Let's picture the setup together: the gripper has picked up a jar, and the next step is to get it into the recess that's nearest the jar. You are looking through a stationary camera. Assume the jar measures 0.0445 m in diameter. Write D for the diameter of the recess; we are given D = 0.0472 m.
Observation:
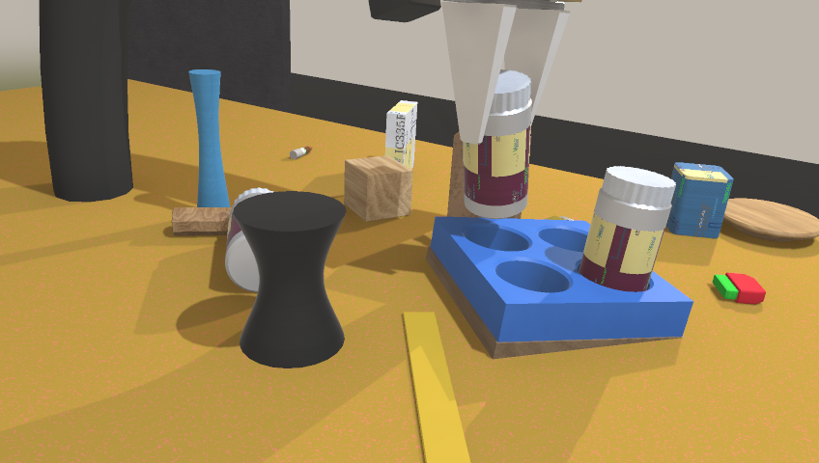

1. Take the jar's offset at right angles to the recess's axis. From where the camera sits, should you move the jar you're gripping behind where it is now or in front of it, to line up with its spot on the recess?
In front

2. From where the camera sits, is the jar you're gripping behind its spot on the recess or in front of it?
Behind

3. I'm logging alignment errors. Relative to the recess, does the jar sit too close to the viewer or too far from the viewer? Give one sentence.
It sits too far from the viewer.

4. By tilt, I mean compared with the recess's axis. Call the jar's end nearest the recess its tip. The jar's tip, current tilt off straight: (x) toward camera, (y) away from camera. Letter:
y

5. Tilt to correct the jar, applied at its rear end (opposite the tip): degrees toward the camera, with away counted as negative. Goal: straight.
-14°

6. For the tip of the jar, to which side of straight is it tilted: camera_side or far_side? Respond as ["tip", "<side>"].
["tip", "far_side"]

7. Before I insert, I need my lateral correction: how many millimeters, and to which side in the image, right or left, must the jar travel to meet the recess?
5.4 mm, right

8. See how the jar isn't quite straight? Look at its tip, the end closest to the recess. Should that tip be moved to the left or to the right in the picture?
Left

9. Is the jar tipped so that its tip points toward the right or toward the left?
Its tip points toward the right.

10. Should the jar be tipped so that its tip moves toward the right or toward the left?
Its tip should move toward the left.
